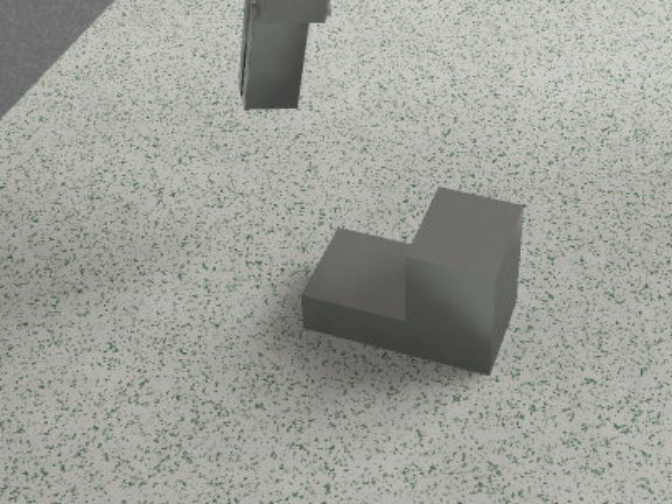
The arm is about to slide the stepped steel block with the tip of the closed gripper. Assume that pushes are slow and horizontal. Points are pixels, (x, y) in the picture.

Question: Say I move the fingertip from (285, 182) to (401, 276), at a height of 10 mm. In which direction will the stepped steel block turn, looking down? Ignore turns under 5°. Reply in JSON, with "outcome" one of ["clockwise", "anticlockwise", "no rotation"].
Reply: {"outcome": "anticlockwise"}
